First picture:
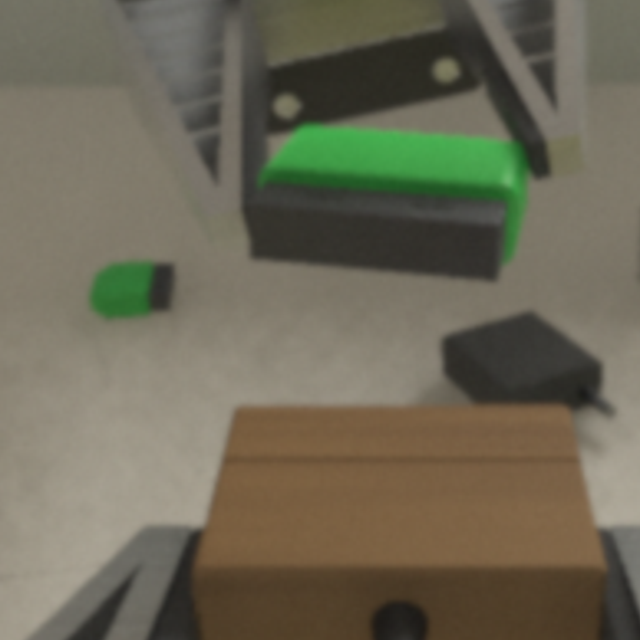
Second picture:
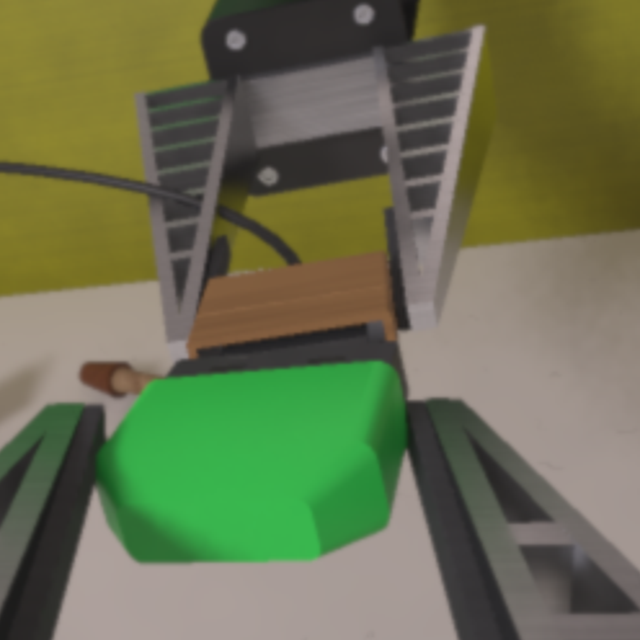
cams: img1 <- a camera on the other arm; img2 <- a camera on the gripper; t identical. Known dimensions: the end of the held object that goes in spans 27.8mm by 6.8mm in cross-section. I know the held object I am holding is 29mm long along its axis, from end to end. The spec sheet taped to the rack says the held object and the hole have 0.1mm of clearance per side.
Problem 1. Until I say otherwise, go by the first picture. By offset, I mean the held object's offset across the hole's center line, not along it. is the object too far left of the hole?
yes
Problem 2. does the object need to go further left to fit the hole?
no
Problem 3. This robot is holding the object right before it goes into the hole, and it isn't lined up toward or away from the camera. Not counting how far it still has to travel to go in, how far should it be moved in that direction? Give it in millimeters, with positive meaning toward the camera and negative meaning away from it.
-10 mm
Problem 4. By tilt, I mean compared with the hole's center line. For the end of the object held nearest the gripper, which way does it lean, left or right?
right
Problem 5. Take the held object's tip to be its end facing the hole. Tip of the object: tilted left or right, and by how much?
Left by 10°
